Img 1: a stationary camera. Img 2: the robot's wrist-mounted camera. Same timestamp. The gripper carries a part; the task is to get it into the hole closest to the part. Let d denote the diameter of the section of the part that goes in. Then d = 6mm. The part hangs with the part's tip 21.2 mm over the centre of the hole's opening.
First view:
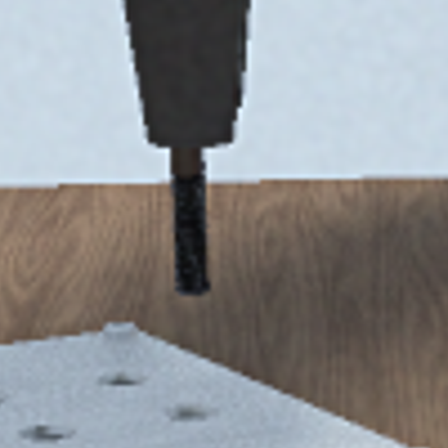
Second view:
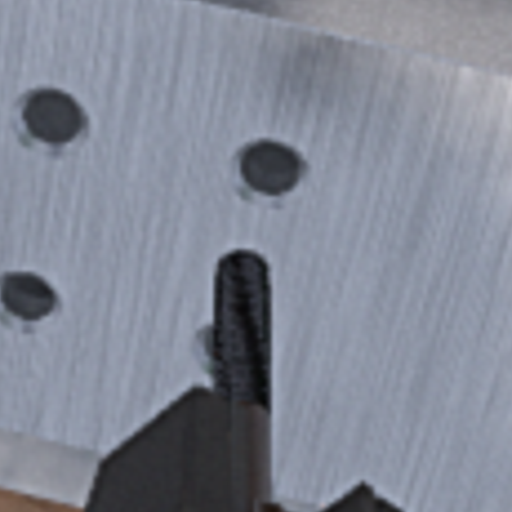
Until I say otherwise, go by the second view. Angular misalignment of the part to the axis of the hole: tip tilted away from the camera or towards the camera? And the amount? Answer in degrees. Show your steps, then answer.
Tip at [242, 268]
10 mm back along its center line: [242, 335]
If it were straight, that would be at [228, 324]
The difference has a component of 7.8 px away from the camera
At about 7.98 px/mm, that's 7.8 / 7.98 = 1.0 mm
Its tail end leans asin(1.0 / 10) = 6° that way, so its tip points towards the camera
=> 6° towards
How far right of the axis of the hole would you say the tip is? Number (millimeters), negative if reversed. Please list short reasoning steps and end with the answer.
Tip at [242, 268], hole at [269, 174]
Gap along the axis ≈ 21.2 mm
Pushed straight in, it lands at [268, 167]
Its miss has a component of 2.0 px left
Scale that way ≈ 8.44 px/mm
Offset = 2.0 / 8.44 = 0.2 mm
=> -0.2
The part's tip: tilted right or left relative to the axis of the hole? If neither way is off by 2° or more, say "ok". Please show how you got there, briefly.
Tip at [242, 268]
10 mm back along its center line: [242, 335]
If it were straight, that would be at [228, 324]
The difference has a component of 16.2 px right
At about 9.9 px/mm, that's 16.2 / 9.9 = 1.6 mm
Its tail end leans asin(1.6 / 10) = 9° that way, so its tip points left
=> Left
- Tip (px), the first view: [192, 290]
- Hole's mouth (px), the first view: [191, 412]
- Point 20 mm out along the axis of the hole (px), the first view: [188, 298]
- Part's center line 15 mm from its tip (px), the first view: [189, 207]
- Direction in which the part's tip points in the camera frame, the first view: [0.09, 0.91, 0.40]
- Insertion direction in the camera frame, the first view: [0.05, 0.97, 0.22]
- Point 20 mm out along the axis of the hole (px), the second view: [244, 269]
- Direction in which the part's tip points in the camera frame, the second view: [0.00, -0.56, 0.83]
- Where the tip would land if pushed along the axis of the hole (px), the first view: [195, 411]
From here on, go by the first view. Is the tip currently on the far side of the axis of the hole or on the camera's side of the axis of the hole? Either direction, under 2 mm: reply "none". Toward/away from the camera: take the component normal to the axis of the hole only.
none
